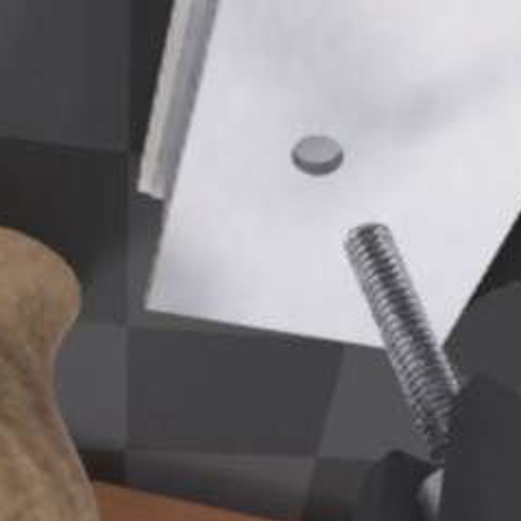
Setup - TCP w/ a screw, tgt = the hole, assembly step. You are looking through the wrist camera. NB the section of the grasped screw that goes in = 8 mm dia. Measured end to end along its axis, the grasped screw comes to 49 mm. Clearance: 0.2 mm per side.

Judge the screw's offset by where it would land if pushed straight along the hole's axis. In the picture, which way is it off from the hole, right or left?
right

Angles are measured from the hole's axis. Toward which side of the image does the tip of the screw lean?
Left

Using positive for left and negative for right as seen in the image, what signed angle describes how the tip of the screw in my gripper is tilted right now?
15°

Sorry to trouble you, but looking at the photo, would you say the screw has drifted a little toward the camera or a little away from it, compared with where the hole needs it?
away

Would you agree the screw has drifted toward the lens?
No

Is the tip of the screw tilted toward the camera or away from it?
toward

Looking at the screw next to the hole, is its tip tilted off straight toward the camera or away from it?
Its tip is tilted off toward the camera.

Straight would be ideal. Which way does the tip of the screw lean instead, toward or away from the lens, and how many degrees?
Toward the lens, 11°
